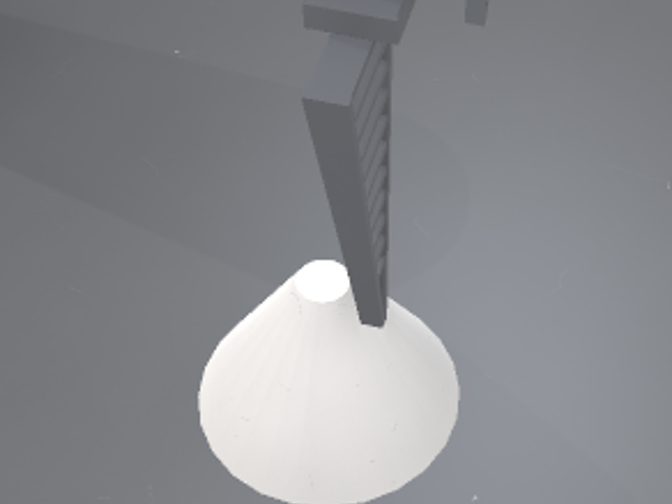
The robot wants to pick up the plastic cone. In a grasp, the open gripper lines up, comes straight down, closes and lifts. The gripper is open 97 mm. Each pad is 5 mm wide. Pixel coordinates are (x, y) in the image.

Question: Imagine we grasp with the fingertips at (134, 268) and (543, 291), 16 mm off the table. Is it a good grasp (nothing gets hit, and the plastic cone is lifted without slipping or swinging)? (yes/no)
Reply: no
